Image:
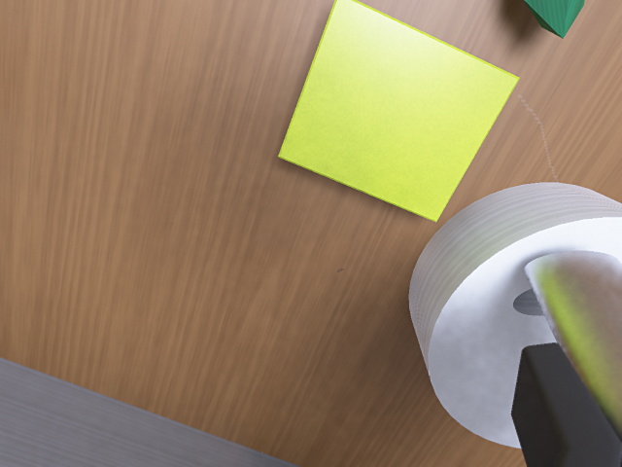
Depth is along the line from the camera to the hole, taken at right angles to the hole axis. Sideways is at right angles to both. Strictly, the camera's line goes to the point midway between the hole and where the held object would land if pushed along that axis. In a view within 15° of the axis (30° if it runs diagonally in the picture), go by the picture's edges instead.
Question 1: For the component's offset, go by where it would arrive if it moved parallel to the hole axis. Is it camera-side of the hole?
Yes.

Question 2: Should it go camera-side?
No.

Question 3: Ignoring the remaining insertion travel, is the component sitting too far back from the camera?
No.

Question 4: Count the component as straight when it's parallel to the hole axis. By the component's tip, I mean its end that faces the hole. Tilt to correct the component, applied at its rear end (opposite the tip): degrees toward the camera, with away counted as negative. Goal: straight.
-4°

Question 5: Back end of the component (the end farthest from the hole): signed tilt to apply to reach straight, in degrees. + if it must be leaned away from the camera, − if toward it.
4°

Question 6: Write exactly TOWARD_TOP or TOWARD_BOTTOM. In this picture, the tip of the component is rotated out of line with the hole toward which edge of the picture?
TOWARD_TOP

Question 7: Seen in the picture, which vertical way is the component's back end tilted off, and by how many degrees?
Down, 10°

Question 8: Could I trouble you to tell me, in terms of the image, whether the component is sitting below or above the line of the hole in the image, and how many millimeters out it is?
Above, 8.8 mm
